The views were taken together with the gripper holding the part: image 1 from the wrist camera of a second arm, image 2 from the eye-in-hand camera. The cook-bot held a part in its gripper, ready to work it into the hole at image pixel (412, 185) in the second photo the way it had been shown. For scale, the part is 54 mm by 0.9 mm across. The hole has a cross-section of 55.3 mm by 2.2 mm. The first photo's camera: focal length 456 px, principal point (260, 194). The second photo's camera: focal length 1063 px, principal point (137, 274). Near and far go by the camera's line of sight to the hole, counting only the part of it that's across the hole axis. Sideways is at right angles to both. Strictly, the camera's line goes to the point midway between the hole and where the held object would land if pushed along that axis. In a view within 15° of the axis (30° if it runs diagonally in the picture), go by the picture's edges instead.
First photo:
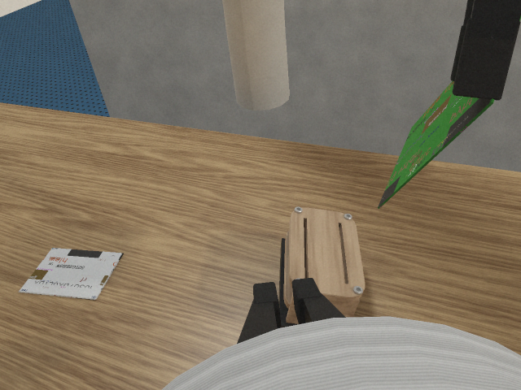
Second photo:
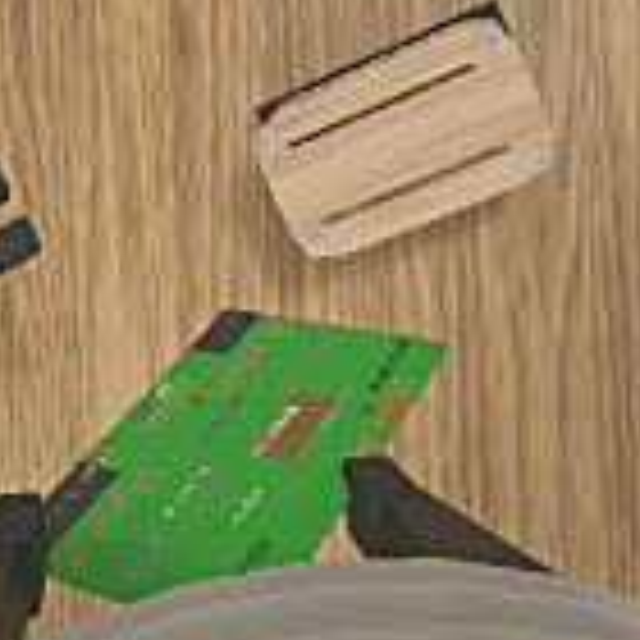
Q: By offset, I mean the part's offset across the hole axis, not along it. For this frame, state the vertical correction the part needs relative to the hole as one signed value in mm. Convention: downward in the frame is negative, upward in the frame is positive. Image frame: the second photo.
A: +14 mm
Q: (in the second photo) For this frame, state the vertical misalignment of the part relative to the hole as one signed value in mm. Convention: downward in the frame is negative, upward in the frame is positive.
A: -14 mm
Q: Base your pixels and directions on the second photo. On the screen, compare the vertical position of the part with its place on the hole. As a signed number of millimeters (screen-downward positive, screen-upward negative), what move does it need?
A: -14 mm
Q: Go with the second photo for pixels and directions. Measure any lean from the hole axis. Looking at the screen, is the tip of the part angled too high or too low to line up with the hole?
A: Too high
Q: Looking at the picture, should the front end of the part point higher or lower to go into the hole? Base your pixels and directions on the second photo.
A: lower
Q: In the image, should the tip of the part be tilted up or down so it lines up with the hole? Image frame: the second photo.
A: down
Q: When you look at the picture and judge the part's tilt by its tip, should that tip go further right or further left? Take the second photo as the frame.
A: The tip should go further left.
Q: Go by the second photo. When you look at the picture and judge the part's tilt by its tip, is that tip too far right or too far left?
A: The tip is too far right.
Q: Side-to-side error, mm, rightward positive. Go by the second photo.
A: -17 mm
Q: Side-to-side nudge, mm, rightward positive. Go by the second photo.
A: 17 mm
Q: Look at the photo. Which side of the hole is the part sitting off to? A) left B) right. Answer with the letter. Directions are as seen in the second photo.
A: A
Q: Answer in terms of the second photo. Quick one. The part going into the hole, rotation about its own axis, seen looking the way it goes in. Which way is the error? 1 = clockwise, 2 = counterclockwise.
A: 1
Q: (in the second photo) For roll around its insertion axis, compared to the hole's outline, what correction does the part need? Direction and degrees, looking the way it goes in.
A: Counterclockwise 19°
